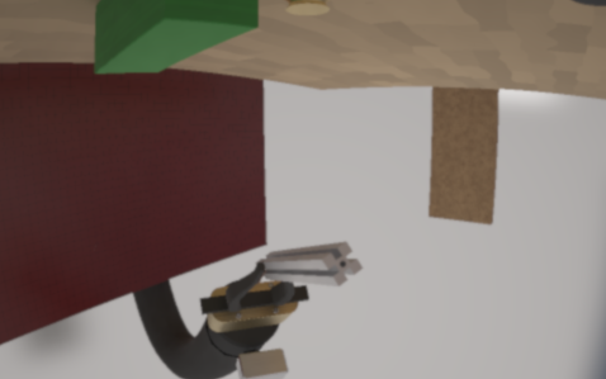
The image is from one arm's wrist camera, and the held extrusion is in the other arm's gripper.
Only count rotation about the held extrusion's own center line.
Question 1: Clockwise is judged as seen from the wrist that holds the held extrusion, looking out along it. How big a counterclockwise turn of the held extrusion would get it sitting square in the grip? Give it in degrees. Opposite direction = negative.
29
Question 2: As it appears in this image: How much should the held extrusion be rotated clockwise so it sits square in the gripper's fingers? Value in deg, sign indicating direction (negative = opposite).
29
